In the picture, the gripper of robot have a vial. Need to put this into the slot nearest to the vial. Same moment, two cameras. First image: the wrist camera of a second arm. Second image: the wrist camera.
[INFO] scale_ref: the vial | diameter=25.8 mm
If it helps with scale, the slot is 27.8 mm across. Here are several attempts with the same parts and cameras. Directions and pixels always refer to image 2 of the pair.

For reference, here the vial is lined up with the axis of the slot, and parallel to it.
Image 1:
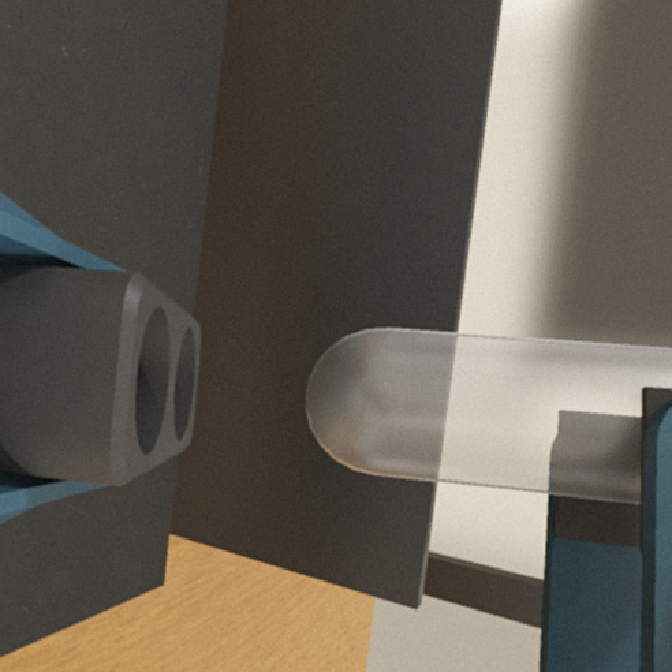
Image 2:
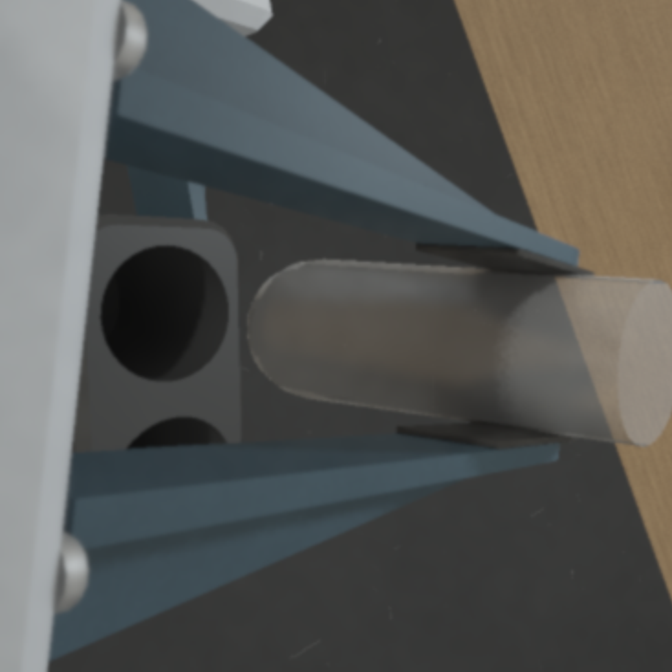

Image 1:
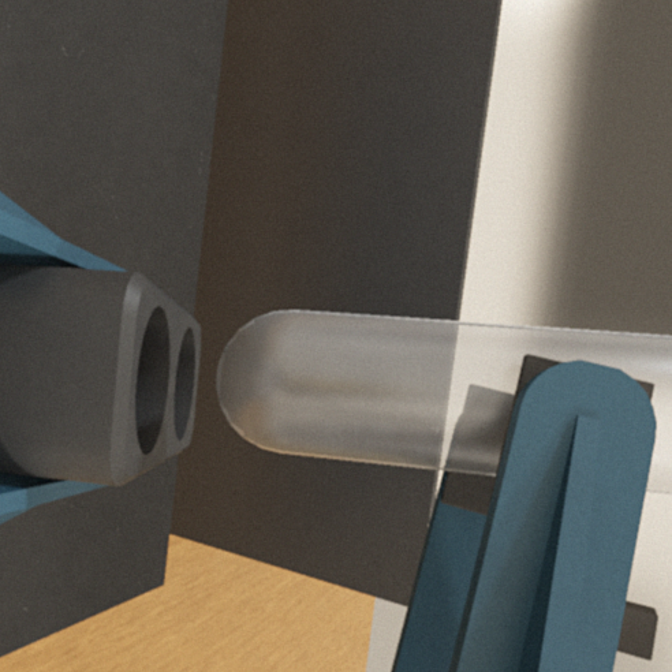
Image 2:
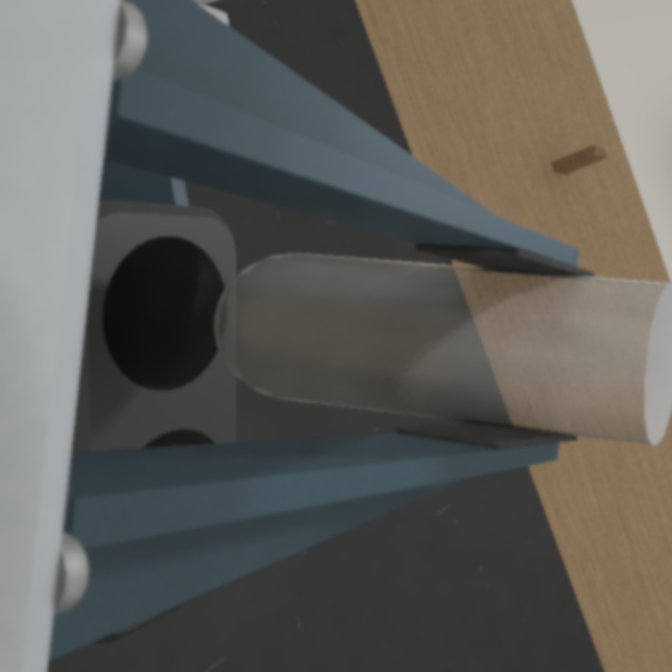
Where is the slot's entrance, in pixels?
(170, 314)

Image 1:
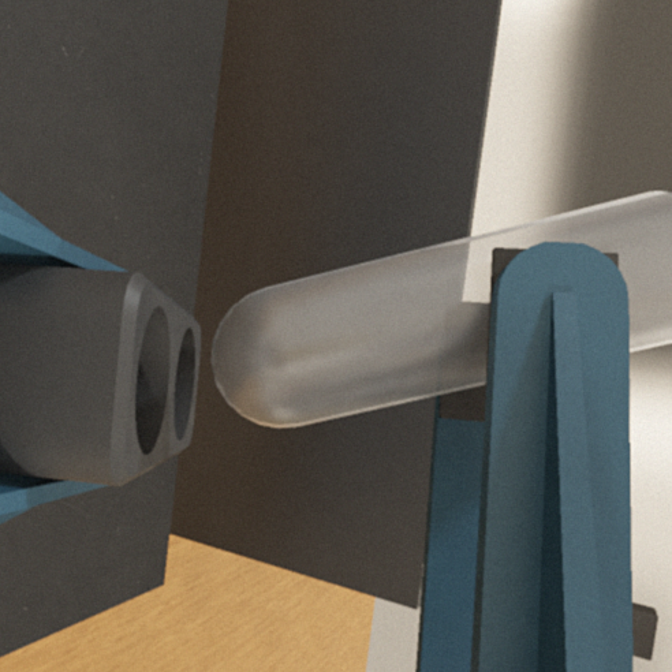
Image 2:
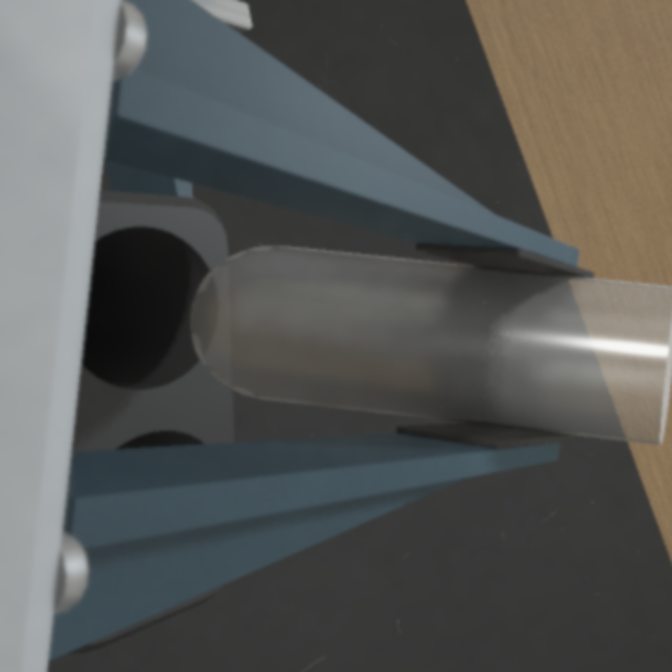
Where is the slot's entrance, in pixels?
(146, 308)

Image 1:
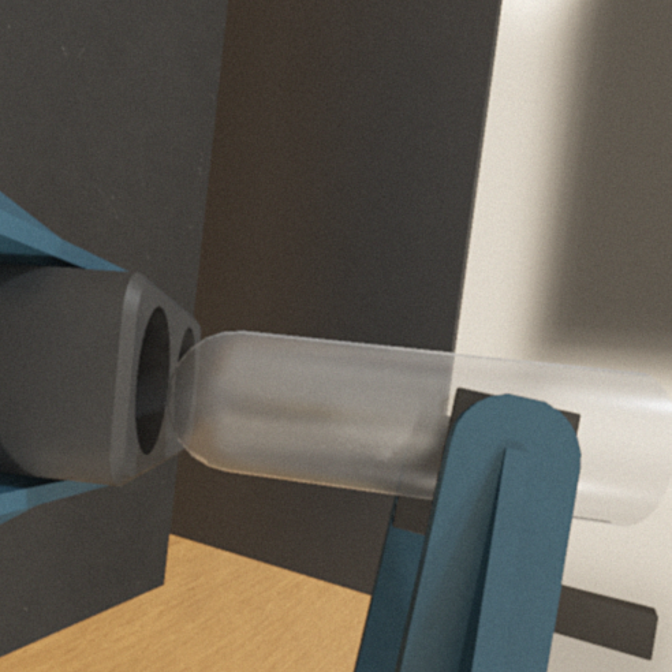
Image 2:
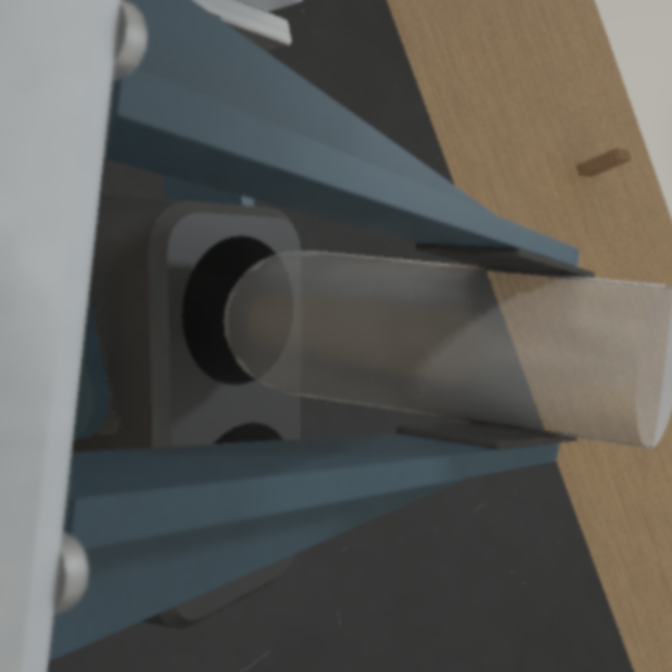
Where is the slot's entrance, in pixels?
(242, 311)

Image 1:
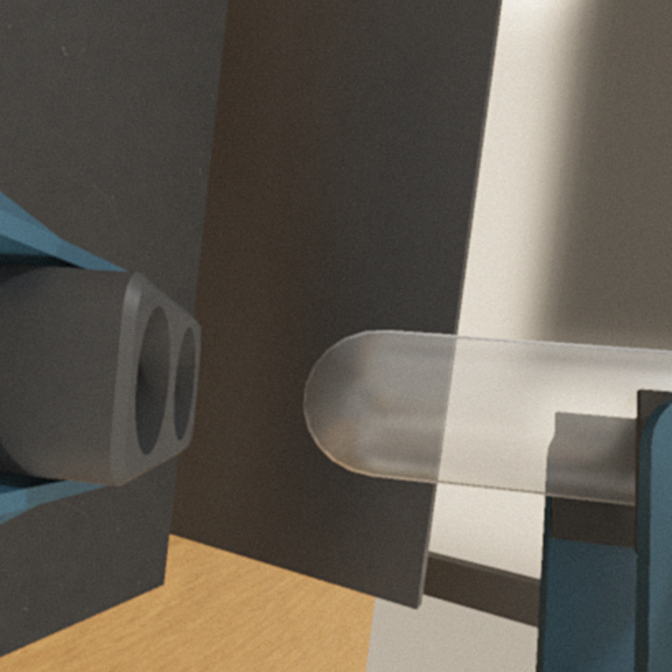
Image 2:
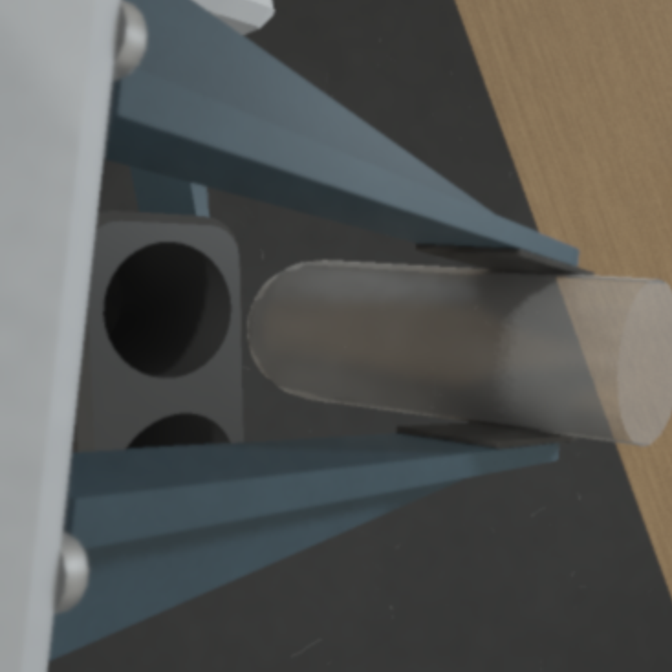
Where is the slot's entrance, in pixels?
(172, 310)
